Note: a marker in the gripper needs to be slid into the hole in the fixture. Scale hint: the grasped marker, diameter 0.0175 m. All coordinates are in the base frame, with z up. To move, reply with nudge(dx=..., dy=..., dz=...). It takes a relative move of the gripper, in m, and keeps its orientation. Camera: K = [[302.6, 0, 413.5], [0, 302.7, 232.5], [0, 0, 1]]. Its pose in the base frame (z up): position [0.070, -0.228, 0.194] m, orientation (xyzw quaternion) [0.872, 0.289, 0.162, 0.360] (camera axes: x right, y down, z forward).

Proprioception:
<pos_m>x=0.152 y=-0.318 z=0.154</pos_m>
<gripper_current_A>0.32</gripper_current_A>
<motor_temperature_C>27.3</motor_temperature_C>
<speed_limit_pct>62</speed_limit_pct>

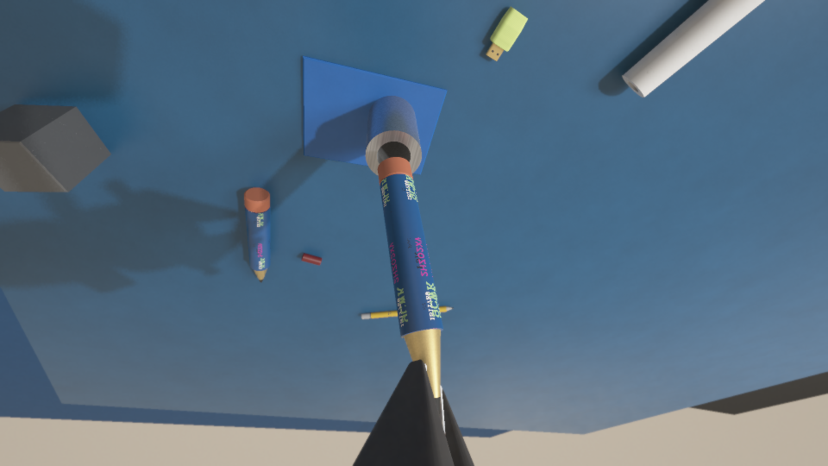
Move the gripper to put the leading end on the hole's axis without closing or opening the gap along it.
nudge(dx=0.001, dy=0.000, dz=0.000)
